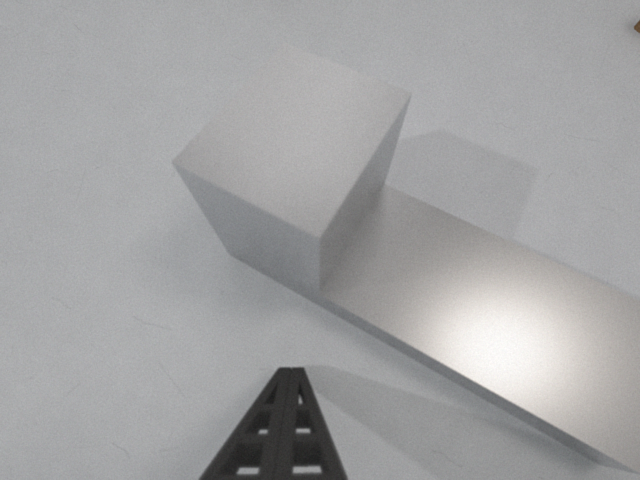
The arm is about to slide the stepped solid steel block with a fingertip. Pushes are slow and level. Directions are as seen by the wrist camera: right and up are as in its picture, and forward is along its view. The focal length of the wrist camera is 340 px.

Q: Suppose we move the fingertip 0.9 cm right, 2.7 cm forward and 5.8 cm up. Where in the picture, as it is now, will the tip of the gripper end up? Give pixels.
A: (316, 215)

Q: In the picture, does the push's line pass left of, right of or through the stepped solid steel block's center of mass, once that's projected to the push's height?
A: Left of it

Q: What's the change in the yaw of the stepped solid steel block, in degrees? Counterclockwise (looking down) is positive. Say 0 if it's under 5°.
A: -24
